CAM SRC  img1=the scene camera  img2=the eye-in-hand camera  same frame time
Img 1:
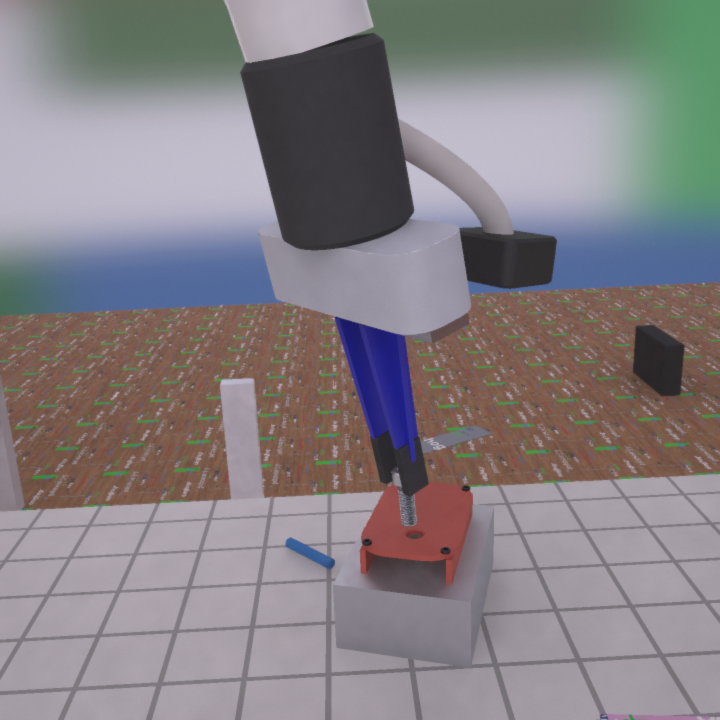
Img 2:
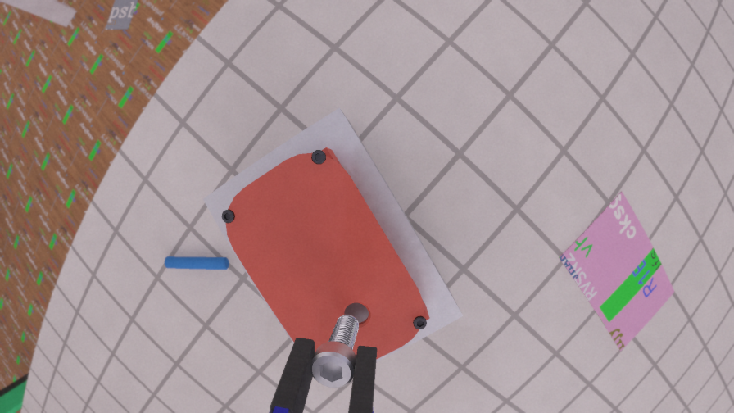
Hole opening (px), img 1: (414, 533)
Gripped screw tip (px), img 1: (409, 523)
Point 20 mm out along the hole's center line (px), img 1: (413, 498)
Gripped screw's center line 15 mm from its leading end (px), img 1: (406, 496)
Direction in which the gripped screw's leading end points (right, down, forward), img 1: [0.11, 0.95, 0.28]
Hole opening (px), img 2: (356, 315)
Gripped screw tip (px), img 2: (348, 324)
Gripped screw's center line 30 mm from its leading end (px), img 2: (331, 371)
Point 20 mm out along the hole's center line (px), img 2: (351, 339)
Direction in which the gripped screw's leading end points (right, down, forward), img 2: [0.10, -0.14, 0.98]
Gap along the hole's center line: 5.6 mm
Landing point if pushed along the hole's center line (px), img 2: (349, 318)
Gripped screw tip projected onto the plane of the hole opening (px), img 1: (409, 533)

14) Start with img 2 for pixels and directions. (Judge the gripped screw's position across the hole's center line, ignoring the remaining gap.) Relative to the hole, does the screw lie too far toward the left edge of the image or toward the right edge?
It lies too far toward the left edge.

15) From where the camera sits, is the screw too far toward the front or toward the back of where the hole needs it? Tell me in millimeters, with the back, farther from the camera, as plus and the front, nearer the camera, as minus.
+1.8 mm

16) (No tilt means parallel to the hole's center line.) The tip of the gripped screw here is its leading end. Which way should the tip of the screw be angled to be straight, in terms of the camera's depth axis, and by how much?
Away from the camera, 3°

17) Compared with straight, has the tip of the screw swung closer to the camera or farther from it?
closer

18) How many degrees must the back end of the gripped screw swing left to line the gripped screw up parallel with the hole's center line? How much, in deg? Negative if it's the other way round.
-3

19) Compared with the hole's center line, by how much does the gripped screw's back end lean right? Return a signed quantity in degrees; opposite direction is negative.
-3

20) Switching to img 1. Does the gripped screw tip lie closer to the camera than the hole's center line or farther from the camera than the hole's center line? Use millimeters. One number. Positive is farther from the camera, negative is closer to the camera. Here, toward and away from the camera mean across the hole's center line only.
0.8
